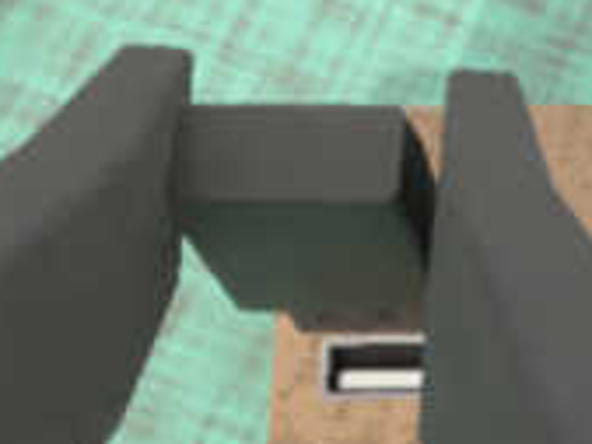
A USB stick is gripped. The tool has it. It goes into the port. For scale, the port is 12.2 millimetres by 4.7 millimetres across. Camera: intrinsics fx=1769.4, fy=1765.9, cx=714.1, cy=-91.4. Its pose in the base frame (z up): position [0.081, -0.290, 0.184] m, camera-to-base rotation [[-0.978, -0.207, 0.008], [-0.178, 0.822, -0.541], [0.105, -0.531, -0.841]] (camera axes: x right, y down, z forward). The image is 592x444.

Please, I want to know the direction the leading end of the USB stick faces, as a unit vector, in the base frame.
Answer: [-0.08, -0.06, -1.00]
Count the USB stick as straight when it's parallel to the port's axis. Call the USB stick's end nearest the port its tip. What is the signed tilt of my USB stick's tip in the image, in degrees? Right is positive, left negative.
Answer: 6°
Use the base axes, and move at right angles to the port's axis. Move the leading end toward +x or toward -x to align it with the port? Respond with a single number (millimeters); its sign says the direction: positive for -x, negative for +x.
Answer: 2.6
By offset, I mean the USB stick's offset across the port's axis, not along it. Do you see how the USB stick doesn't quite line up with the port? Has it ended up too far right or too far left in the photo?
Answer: It's ended up too far left.
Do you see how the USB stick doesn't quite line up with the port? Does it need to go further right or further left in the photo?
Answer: It needs to go further right.
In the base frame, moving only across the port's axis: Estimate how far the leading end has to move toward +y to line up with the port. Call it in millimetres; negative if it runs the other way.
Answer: 2.1
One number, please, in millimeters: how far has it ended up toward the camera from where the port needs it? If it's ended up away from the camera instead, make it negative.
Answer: -2.9 mm
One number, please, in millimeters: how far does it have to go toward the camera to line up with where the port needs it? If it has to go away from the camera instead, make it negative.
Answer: +2.9 mm
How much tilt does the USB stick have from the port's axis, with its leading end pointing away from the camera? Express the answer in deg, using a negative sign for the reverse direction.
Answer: 1
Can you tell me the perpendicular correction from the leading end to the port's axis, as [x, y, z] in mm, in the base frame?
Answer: [-2.6, 2.1, 0.0]
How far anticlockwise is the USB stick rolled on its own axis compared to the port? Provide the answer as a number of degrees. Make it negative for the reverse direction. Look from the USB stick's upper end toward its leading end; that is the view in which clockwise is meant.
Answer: -3
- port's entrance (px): (392, 367)
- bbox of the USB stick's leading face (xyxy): [298, 286, 434, 335]
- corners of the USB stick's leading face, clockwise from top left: (304, 286), (434, 287), (430, 335), (298, 334)
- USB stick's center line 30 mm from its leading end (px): (307, 193)
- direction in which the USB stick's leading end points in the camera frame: [-0.02, 0.50, 0.87]
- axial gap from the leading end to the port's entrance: 8.5 mm
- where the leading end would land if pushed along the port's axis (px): (372, 341)
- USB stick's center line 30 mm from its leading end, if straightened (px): (343, 179)
